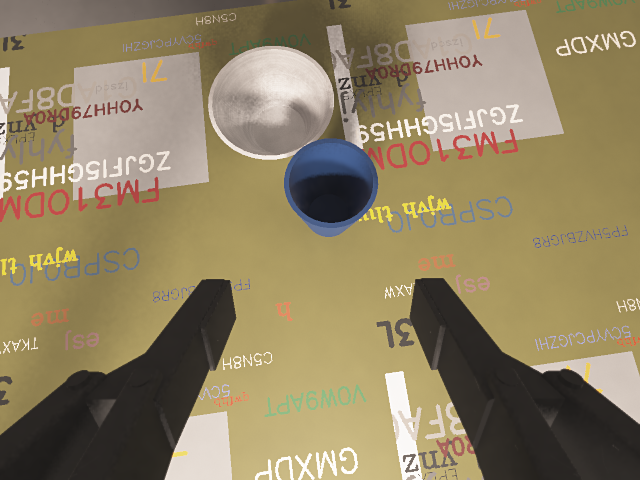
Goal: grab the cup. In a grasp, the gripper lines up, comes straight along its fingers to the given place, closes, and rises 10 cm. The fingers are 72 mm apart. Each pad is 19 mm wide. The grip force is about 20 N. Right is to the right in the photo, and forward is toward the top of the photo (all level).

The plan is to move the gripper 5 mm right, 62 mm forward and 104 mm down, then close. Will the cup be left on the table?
No

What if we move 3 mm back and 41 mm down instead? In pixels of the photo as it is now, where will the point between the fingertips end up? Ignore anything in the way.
[322, 301]

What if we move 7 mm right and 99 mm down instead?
[332, 294]
